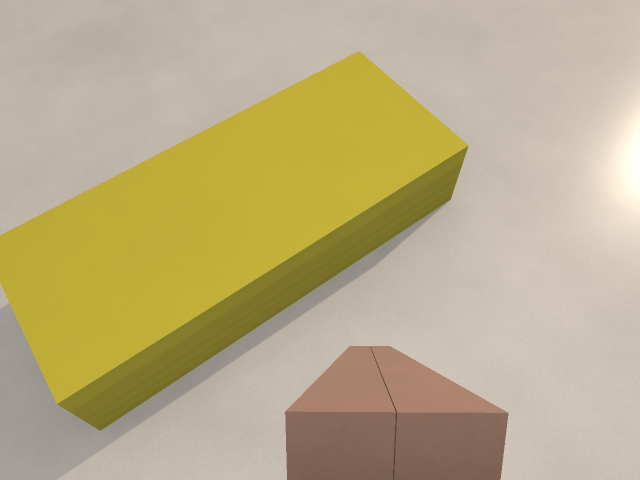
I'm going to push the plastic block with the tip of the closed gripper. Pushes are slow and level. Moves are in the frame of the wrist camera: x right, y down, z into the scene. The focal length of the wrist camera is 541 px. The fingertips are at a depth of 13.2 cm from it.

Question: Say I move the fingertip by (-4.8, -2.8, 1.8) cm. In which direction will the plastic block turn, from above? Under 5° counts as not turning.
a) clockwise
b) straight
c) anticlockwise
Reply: a

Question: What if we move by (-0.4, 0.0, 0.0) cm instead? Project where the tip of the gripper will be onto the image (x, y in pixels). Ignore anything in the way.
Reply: (353, 371)

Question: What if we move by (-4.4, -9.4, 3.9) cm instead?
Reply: (219, 46)
